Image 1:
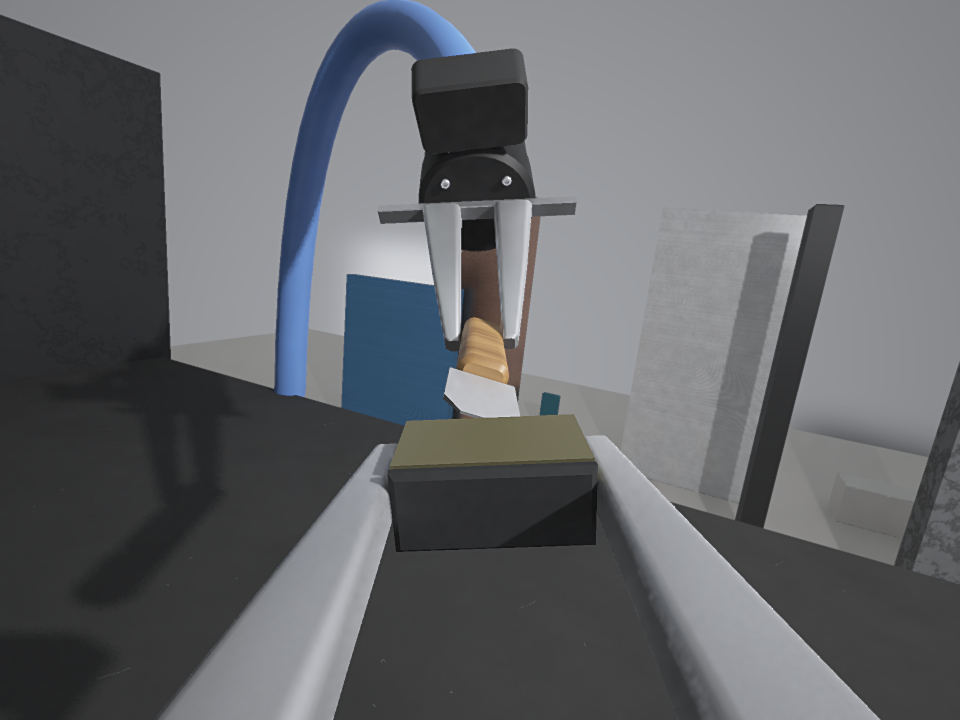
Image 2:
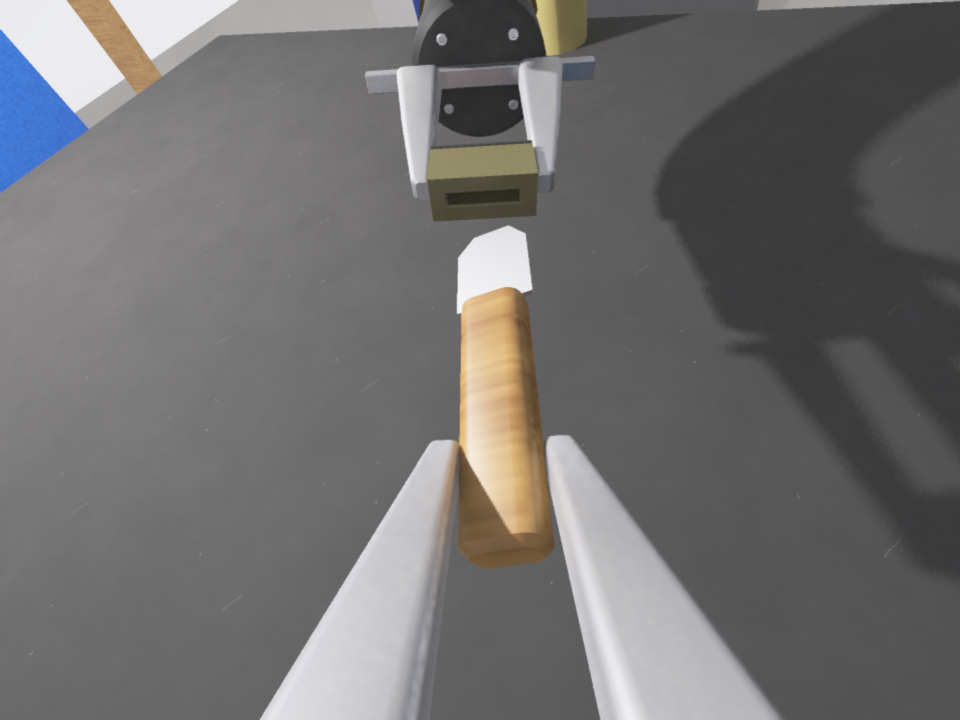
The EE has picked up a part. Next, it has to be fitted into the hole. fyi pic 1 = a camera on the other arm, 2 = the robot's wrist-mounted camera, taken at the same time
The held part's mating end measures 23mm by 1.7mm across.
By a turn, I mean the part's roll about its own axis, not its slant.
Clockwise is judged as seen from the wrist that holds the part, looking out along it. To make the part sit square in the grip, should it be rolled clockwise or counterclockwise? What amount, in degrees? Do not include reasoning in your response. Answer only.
Clockwise, 20.2°
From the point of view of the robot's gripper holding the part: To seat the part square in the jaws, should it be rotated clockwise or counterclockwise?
Clockwise
